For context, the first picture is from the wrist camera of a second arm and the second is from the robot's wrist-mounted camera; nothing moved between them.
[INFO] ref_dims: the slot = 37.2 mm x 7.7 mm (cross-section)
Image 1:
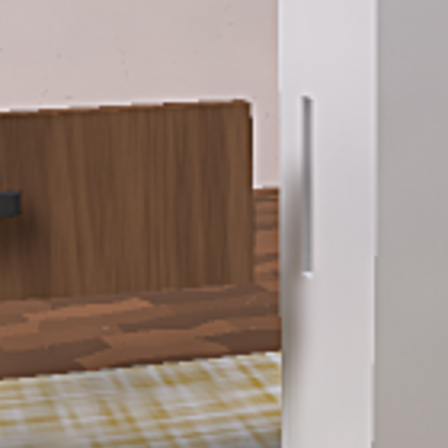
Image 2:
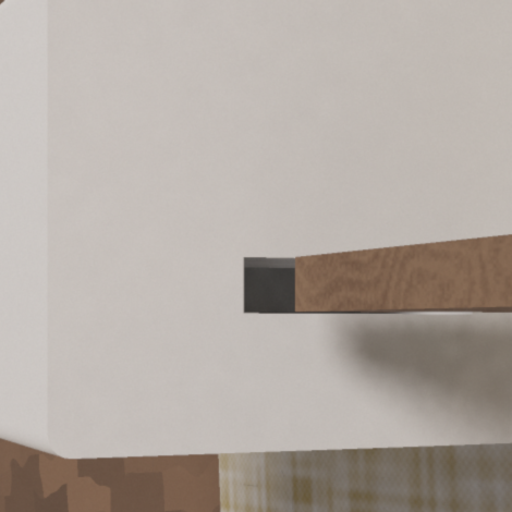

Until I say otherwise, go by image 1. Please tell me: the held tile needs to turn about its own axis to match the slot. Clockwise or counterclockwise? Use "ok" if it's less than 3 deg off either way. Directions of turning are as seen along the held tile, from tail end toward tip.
ok
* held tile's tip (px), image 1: (249, 191)
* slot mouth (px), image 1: (307, 188)
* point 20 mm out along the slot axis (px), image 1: (210, 193)
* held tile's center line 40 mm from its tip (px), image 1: (50, 203)
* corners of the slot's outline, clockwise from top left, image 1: (301, 95), (312, 99), (312, 281), (302, 272)
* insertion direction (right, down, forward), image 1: [0.97, -0.05, 0.22]
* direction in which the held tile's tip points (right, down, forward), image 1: [0.97, -0.06, 0.22]
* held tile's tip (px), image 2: (416, 285)
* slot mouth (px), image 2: (361, 286)
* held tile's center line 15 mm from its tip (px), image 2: (498, 281)
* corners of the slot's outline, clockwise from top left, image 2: (243, 256), (472, 261), (472, 314), (243, 313)
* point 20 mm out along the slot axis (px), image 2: (458, 281)
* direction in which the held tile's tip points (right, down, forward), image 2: [-0.30, 0.00, 0.95]
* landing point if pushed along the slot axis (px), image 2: (361, 288)
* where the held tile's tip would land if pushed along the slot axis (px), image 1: (306, 188)
